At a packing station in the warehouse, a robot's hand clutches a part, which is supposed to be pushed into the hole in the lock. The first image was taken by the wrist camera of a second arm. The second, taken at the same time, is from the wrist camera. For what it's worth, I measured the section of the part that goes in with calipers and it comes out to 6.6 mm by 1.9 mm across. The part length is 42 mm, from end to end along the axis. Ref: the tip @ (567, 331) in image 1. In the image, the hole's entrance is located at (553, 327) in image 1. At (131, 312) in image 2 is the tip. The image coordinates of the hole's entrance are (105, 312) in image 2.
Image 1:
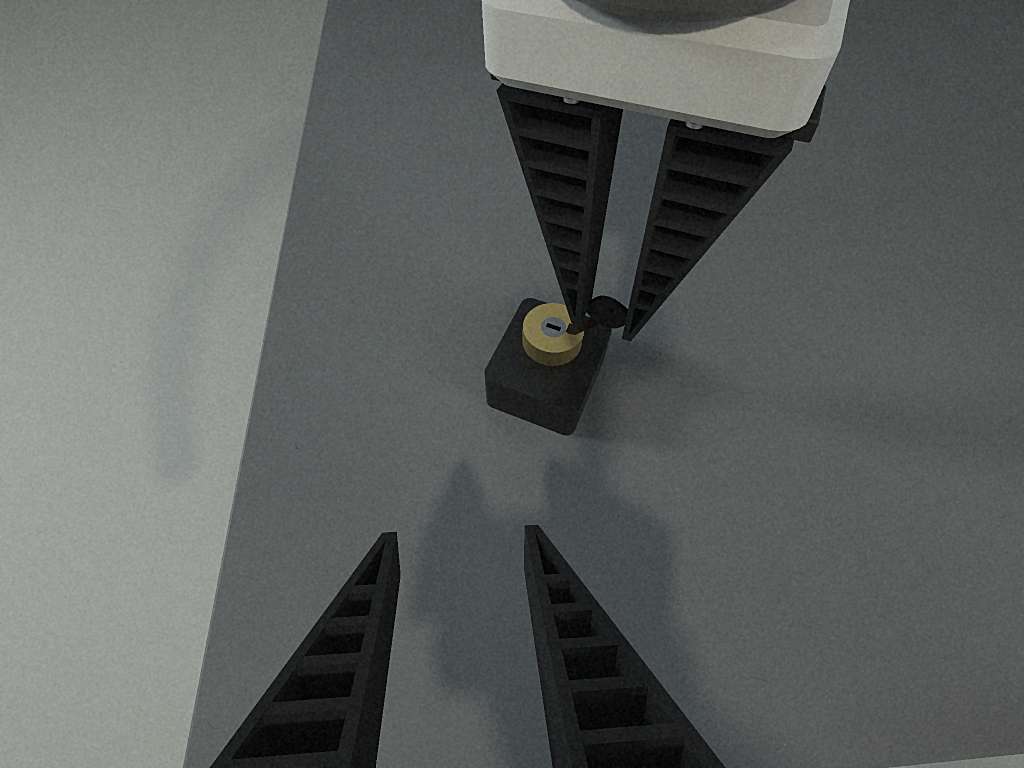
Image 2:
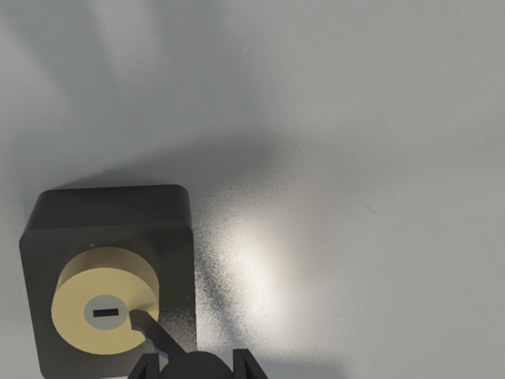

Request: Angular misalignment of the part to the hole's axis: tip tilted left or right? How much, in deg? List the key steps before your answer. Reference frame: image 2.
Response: Tip at (131, 312)
20 mm back along its center line: (169, 352)
If it were straight, that would be at (128, 357)
The difference has a component of 40.6 px right
At about 3.75 px/mm, that's 40.6 / 3.75 = 10.8 mm
Its back end leans asin(10.8 / 20) = 33° that way, so its tip points left
Answer: 33° left
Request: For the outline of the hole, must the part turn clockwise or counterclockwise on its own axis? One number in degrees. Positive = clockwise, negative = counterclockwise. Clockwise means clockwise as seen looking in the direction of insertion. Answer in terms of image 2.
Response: 0
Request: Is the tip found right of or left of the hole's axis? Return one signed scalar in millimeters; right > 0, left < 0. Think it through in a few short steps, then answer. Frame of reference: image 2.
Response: Tip at (131, 312), hole at (105, 312)
Gap along the axis ≈ 0.8 mm
Pushed straight in, it lands at (131, 311)
Its miss has a component of 25.7 px right
Scale that way ≈ 3.46 px/mm
Offset = 25.7 / 3.46 = 7.4 mm
Answer: 7.4
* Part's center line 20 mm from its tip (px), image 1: (590, 320)
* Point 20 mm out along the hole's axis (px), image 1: (556, 301)
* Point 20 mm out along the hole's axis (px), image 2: (99, 357)
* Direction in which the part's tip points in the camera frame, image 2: [-0.64, -0.42, 0.65]
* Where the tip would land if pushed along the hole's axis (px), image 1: (567, 332)
